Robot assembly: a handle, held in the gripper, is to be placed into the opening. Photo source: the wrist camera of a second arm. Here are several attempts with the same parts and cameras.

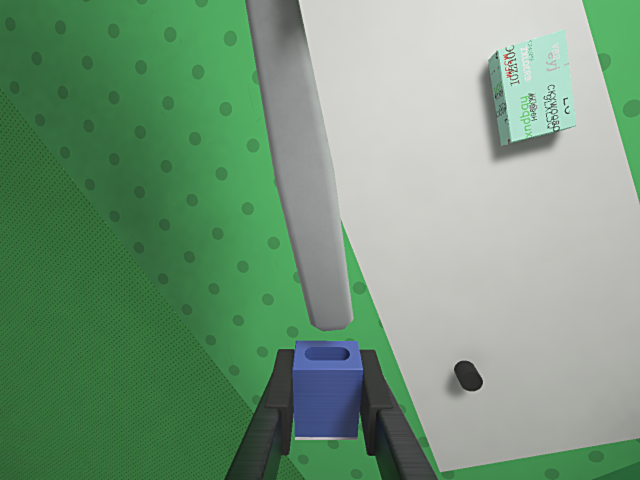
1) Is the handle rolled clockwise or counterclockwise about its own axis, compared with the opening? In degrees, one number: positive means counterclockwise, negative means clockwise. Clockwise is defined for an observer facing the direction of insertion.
-1
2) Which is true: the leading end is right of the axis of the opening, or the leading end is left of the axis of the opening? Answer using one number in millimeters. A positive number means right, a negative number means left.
2
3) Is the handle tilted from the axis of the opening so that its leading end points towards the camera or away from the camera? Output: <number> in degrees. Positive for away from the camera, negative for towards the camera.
11
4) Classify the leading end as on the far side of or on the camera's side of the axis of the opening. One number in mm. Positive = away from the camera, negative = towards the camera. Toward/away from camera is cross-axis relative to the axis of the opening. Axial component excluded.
0
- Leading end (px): (332, 327)
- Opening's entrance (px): (327, 353)
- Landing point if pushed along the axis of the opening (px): (332, 354)
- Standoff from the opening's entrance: 13 mm

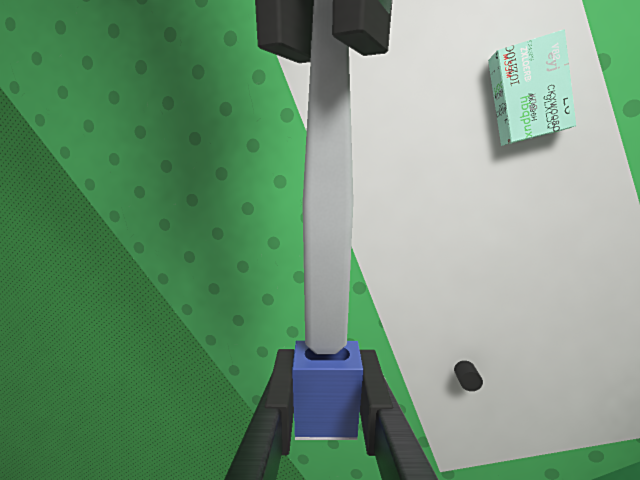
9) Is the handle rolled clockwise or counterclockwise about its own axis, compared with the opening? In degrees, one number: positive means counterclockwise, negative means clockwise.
0
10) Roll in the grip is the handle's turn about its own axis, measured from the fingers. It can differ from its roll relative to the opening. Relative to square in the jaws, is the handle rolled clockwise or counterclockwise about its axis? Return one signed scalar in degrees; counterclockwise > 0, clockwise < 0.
29
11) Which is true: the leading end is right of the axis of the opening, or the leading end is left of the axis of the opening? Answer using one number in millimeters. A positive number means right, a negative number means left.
-1
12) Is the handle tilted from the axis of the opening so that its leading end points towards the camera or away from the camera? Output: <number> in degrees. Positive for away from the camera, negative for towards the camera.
0
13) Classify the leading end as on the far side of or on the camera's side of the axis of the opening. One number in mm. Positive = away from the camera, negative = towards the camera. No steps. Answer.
0
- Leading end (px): (325, 350)
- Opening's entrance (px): (327, 353)
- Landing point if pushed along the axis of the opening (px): (325, 353)
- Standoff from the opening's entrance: 1 mm

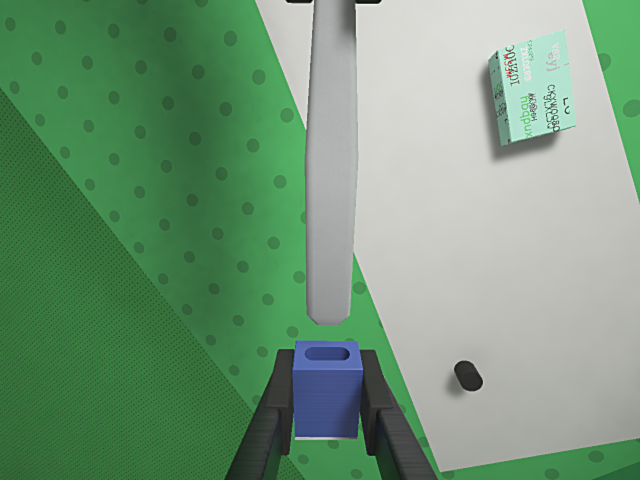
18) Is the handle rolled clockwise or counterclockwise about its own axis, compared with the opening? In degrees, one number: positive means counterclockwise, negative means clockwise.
0
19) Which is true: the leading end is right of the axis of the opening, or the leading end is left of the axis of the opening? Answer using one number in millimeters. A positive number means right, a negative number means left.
0
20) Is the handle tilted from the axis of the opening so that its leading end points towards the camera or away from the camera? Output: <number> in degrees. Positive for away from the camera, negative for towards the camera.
0
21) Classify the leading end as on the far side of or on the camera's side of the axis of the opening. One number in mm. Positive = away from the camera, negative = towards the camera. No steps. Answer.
0
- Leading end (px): (327, 322)
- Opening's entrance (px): (327, 353)
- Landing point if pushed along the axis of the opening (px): (327, 353)
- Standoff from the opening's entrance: 15 mm

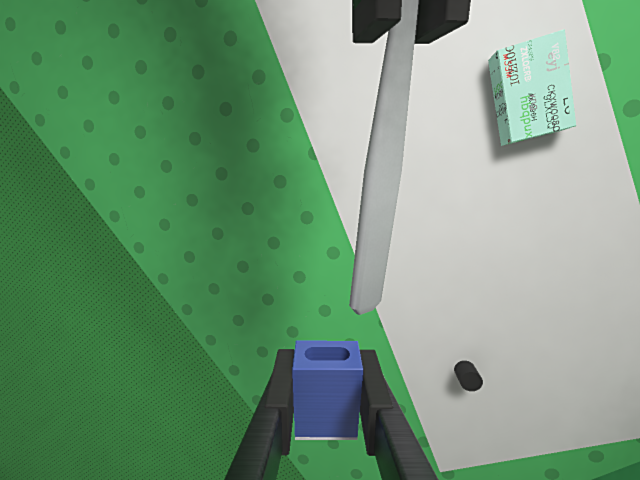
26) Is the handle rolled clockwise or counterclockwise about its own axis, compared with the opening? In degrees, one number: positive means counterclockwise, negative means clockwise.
32
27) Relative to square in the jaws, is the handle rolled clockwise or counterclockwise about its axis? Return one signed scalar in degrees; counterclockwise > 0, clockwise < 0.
20
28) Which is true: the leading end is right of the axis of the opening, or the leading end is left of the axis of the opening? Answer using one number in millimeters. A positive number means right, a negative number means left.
14
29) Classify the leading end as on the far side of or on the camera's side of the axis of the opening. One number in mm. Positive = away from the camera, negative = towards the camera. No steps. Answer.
17
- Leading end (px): (364, 310)
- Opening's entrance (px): (327, 353)
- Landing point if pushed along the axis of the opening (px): (363, 328)
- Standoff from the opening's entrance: 9 mm

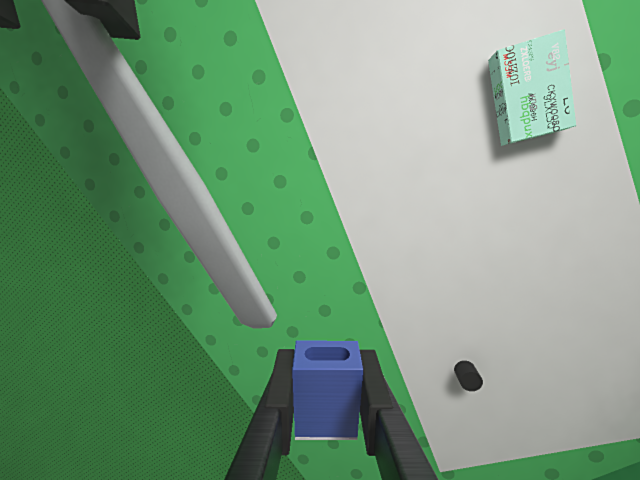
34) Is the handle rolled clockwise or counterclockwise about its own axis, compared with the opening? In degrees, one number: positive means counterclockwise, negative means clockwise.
-14
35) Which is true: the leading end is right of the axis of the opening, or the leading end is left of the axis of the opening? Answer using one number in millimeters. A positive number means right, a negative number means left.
-25
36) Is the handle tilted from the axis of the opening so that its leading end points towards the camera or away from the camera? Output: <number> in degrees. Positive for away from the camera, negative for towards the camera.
10
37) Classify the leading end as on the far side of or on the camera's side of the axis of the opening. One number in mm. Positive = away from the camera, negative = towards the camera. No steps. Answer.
8
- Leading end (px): (262, 324)
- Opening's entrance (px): (327, 353)
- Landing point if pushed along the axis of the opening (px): (263, 344)
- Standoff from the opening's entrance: 9 mm

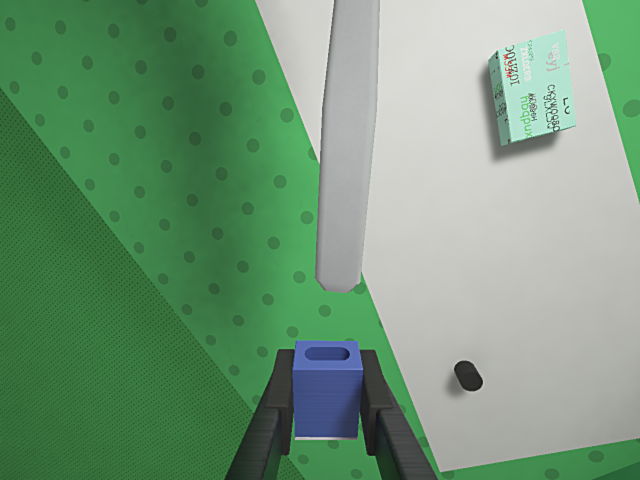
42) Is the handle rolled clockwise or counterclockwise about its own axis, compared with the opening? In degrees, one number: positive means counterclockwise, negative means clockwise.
-9
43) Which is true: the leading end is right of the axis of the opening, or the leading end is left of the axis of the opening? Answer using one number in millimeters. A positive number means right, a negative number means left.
3
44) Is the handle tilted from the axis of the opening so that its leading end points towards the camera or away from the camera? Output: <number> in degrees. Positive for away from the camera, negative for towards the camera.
-4
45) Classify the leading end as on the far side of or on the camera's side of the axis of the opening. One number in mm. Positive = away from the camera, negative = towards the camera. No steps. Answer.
0
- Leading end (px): (336, 289)
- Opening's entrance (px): (327, 353)
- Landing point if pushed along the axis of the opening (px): (334, 353)
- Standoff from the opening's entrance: 28 mm

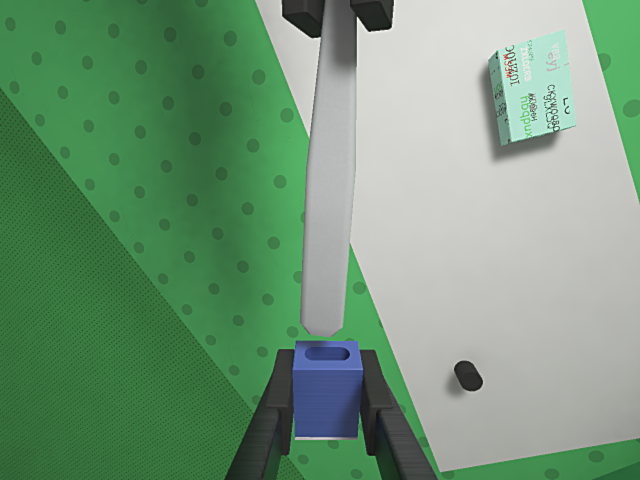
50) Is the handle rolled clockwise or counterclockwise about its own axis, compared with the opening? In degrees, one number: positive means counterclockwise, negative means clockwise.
-8
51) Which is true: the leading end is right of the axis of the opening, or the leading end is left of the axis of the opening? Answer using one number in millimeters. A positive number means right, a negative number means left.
-3
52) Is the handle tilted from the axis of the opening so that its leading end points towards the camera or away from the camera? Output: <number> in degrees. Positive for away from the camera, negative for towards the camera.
-7
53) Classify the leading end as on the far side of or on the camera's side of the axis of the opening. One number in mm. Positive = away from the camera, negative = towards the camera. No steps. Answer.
-2
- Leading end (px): (320, 333)
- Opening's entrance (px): (327, 353)
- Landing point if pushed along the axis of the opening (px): (320, 357)
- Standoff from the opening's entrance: 11 mm

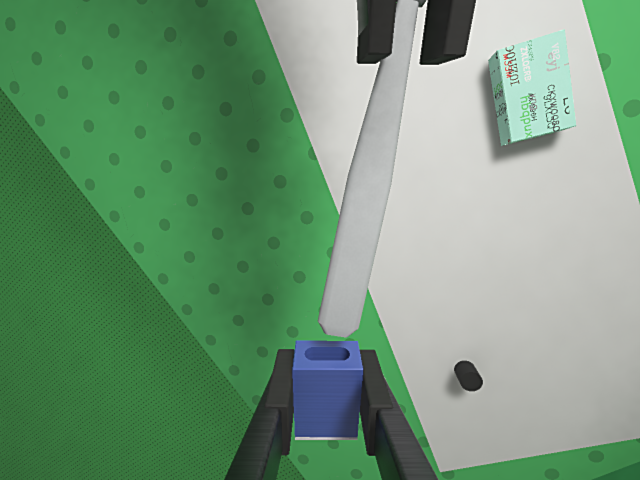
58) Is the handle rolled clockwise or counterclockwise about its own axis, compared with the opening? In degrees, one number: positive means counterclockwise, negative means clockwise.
3
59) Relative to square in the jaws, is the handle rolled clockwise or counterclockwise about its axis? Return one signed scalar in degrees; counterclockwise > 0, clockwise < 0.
1
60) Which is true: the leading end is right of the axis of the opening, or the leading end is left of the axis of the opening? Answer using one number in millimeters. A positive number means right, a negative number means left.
3
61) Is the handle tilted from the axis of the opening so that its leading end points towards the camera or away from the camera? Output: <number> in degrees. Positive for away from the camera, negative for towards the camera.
-14
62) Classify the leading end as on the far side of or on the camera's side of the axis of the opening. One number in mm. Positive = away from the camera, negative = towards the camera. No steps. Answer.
1
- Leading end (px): (335, 334)
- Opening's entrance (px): (327, 353)
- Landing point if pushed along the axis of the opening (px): (335, 352)
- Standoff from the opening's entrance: 9 mm
